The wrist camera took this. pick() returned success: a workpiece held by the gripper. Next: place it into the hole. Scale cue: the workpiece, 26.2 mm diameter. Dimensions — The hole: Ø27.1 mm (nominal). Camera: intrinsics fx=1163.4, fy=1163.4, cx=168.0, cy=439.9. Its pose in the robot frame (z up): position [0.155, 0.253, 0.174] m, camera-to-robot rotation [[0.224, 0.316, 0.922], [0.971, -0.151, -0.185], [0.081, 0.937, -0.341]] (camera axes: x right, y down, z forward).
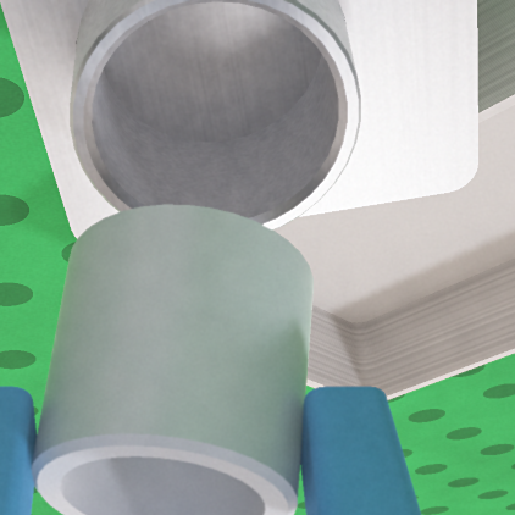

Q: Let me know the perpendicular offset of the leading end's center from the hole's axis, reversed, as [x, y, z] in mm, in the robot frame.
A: [-8.2, 5.0, -3.9]
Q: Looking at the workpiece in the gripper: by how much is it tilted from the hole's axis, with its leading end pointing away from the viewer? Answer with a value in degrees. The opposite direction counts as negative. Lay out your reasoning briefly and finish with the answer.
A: Leading end at [190, 280]
20 mm back along its center line: [168, 449]
If it were straight, that would be at [193, 411]
The difference has a component of 45.6 px away from the viewer
At about 7.23 px/mm, that's 45.6 / 7.23 = 6.3 mm
Its rear end leans asin(6.3 / 20) = 18° that way, so its leading end points toward the viewer
So: -18
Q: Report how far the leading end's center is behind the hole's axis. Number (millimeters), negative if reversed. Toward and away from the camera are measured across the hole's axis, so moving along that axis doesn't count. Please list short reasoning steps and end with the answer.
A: Leading end at [190, 280], hole at [215, 125]
Gap along the axis ≈ 14.3 mm
Pushed straight in, it lands at [188, 202]
Its miss has a component of 76.2 px away from the viewer
Scale that way ≈ 7.71 px/mm
Offset = 76.2 / 7.71 = 9.9 mm
So: 9.9
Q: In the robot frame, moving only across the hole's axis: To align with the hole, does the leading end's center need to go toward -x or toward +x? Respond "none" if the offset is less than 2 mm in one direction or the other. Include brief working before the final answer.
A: Move to the right ≈ 3.3 mm, along [0.18, 0.98, 0.06]
Move away from the viewer ≈ -9.9 mm, along [0.89, -0.19, 0.41]
x: 3.3 × 0.18 + -9.9 × 0.89 = -8.2 mm
So: -x
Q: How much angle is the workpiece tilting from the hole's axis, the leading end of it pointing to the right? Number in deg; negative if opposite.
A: 8
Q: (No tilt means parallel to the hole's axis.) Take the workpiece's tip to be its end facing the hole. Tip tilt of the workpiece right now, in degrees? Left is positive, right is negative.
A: -8°
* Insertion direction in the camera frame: [0.00, -0.72, 0.70]
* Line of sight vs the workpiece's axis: 57°
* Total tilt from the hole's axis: 20°
